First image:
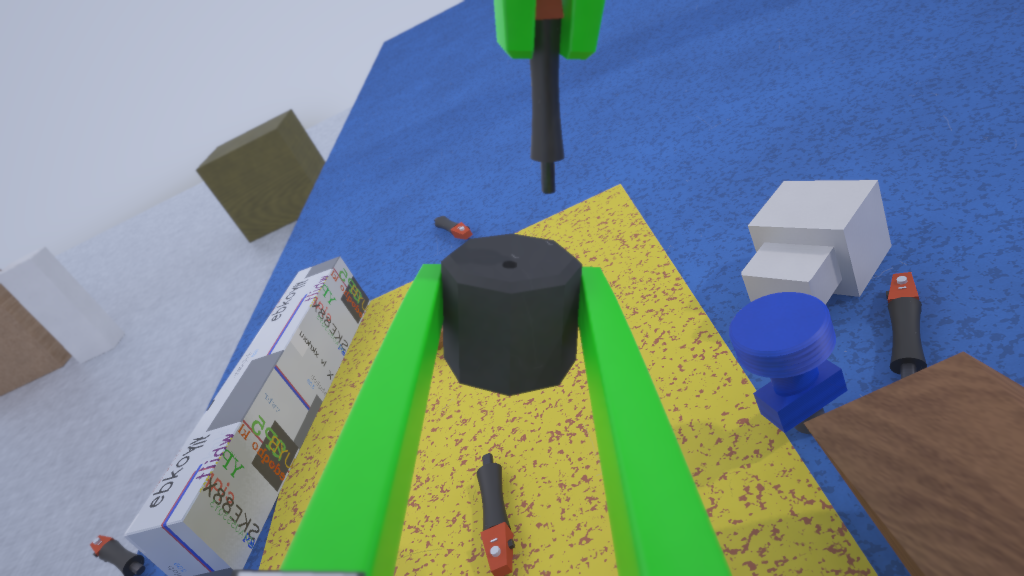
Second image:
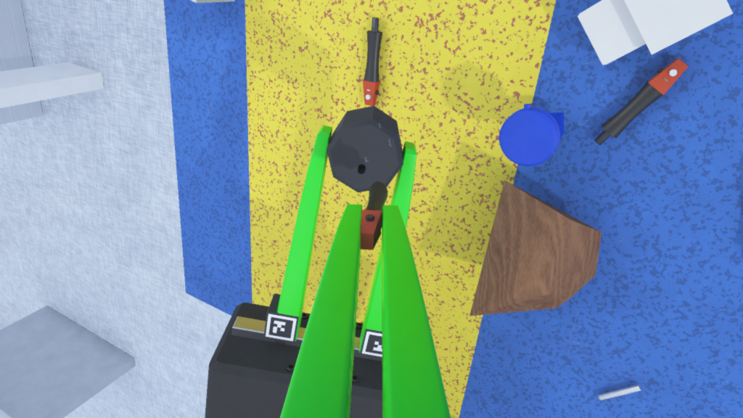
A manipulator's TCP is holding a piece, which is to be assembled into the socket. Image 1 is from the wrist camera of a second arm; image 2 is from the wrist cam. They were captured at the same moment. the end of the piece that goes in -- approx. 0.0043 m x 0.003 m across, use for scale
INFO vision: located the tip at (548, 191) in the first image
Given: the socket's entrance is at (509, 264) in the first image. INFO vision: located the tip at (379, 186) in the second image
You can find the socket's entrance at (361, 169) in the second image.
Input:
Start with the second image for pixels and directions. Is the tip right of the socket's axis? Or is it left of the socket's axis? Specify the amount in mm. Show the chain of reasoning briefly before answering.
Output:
Tip at (379, 186), socket at (361, 169)
Gap along the axis ≈ 18.6 mm
Pushed straight in, it lands at (380, 172)
Its miss has a component of 19.1 px right
Scale that way ≈ 2.19 px/mm
Offset = 19.1 / 2.19 = 8.7 mm
Answer: right, 8.7 mm

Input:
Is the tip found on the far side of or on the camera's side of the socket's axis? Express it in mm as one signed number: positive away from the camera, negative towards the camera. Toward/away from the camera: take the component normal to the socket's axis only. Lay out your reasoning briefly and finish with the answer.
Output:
The second image: tip at (379, 186), socket at (361, 169)
The first image: tip at (548, 191), socket at (509, 264)
Let g be the gap along the axis, d the offset away from the second image's camera, and s the offset to the right in the second image
s ≈ 8.7 mm
In the second image it looks 6.2 mm out along the axis: 0.33 g + 0.94 d - 0.05 s = 6.2
In the first image it looks 17.1 mm out along the axis: 0.92 g - 0.39 d + 0.04 s = 17.1
Solving: g = 18.5 mm, d = 0.6 mm
Answer: 0.6

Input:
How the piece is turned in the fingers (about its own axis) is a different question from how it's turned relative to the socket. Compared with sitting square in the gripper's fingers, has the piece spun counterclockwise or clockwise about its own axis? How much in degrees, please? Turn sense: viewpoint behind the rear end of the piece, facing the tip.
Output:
0 degrees

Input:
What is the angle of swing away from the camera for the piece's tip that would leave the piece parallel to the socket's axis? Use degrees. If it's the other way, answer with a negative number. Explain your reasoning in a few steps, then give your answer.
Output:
If it were straight, the piece would be seen about 21° from end-on
It's seen about 20° from end-on
Its rear end leans 21 - 20 = 1° towards the camera, so its tip points away from the camera
Answer: -1

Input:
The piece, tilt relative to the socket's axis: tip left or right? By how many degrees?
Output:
right, 4 degrees

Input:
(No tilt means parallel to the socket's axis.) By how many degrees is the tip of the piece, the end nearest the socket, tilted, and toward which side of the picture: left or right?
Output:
4° to the right
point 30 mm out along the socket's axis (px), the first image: (511, 142)
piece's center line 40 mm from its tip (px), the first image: (542, 7)
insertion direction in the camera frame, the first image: [-0.02, 0.91, 0.42]
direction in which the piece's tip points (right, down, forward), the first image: [0.05, 0.91, 0.41]
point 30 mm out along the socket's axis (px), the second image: (358, 193)
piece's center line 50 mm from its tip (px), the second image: (368, 237)
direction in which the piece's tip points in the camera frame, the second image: [0.09, -0.36, 0.93]
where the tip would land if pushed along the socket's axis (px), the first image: (545, 264)
